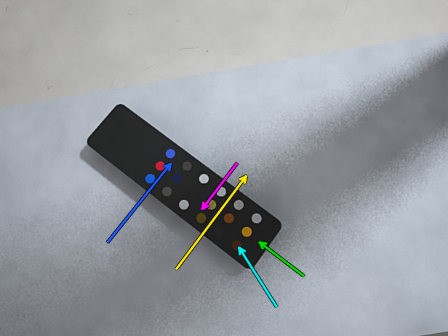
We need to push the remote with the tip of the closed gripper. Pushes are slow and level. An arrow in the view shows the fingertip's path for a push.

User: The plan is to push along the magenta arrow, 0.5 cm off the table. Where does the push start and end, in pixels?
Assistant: From (236, 163) to (202, 208)

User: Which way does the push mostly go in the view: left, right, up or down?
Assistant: down

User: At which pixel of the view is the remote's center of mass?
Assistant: (182, 183)

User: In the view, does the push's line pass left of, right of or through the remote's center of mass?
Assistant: Right of it

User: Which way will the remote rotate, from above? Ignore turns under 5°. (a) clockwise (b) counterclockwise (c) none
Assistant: a
